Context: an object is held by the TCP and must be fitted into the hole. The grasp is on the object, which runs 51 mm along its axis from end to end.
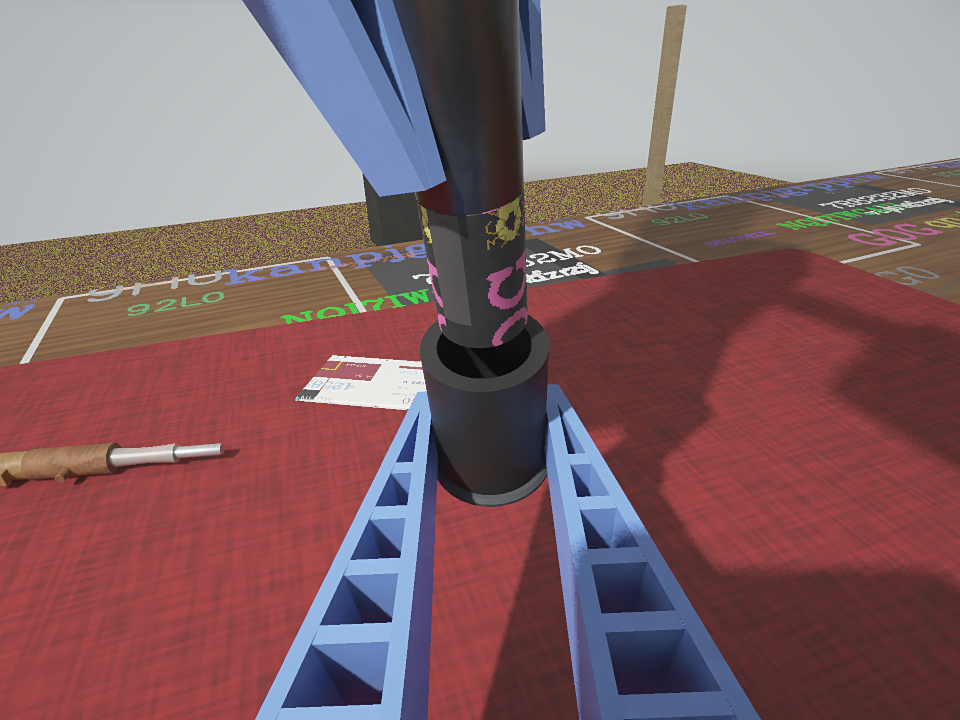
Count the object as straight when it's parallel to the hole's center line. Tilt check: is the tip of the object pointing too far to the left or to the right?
right
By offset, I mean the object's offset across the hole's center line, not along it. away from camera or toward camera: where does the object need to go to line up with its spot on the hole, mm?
toward camera, 4 mm
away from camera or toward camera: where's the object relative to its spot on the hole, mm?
away from camera, 4 mm
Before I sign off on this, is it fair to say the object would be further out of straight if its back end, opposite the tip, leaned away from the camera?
No
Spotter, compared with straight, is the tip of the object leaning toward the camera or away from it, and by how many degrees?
Away from the camera, 2°
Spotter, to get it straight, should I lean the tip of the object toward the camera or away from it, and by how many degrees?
Toward the camera, 2°
